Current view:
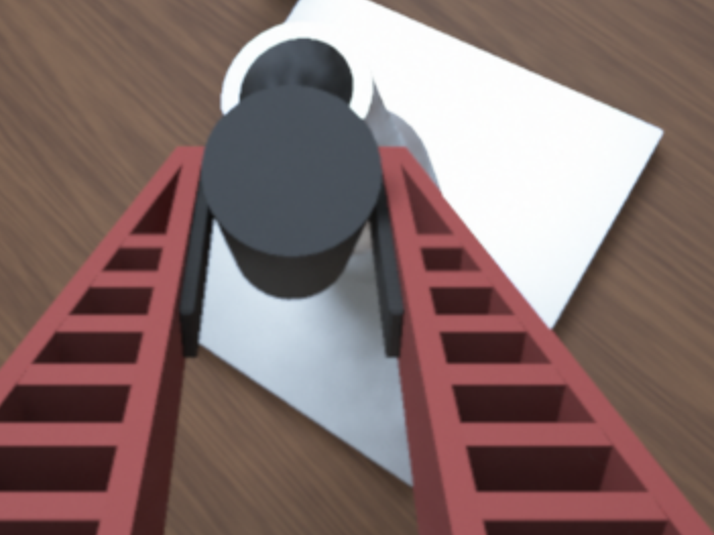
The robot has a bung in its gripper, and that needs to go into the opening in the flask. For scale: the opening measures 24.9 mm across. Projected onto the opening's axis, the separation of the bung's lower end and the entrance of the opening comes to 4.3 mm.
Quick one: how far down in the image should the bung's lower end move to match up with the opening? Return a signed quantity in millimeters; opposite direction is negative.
-33.0
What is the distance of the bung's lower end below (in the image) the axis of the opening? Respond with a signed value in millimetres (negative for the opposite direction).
+33.0
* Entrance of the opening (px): [295, 91]
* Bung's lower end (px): [291, 240]
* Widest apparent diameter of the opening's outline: 121 px
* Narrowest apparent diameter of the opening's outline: 106 px
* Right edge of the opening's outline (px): [354, 84]
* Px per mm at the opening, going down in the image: 4.4
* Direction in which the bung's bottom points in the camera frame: [0.00, 0.32, 0.95]
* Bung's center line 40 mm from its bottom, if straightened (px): [220, 172]
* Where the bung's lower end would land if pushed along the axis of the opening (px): [297, 246]
